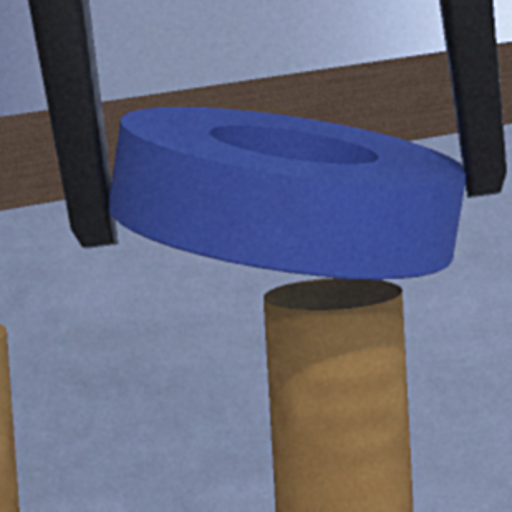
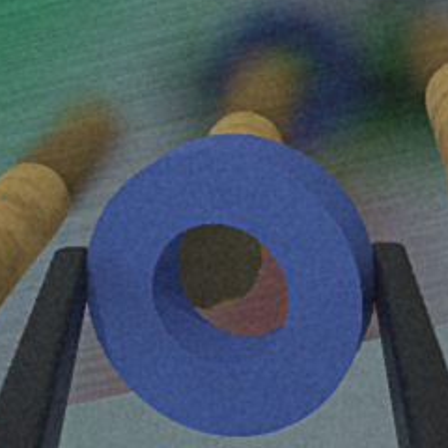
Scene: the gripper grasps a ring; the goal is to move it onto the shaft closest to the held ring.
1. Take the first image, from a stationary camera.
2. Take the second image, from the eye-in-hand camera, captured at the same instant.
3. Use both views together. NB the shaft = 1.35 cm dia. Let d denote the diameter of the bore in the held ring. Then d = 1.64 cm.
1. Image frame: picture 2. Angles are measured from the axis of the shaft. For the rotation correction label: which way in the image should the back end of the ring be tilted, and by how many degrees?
Right, 11°

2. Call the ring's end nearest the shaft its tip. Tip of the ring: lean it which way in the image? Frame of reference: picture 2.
Left

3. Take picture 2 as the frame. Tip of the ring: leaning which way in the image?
Right

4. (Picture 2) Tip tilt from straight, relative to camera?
4° toward the camera.

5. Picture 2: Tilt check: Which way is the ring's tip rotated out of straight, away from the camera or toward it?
The tip is rotated 4° toward the camera.

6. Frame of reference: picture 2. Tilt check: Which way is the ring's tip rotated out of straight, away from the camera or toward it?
The tip is rotated 4° toward the camera.

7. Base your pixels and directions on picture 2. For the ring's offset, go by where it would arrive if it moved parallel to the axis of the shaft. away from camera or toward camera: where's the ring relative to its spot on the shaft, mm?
toward camera, 2.1 mm

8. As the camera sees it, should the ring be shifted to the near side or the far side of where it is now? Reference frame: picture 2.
the far side

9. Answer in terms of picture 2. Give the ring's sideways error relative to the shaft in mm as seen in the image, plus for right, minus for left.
+4.3 mm

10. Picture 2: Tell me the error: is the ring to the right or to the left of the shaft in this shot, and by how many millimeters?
To the right, 4.3 millimeters
